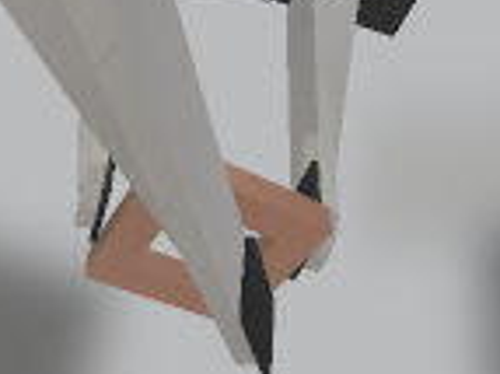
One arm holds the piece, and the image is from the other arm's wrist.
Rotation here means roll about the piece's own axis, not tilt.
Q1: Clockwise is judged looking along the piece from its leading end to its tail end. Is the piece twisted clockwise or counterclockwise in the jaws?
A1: clockwise
